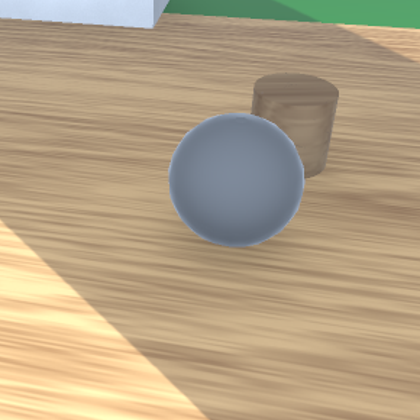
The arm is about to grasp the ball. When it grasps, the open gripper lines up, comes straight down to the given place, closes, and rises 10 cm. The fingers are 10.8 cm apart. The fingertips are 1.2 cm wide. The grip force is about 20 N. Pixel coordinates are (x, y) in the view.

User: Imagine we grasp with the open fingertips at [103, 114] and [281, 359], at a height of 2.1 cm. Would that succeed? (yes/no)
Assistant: no
